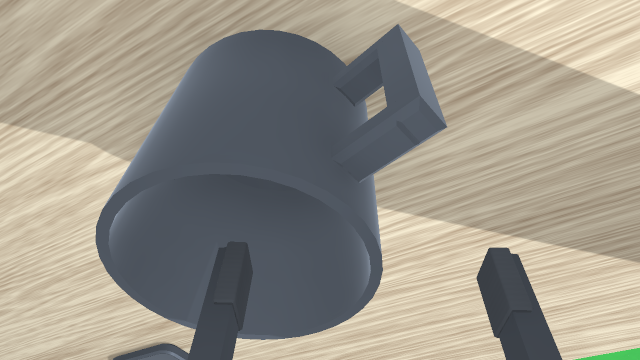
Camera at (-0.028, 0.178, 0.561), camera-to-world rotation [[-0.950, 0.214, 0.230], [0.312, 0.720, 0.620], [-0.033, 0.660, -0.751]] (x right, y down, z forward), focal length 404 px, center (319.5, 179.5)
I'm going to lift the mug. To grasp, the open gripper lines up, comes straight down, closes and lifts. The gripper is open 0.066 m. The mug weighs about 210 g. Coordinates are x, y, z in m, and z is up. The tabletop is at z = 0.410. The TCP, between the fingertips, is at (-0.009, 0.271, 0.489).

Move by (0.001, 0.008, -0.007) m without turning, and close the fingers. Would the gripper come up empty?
No.
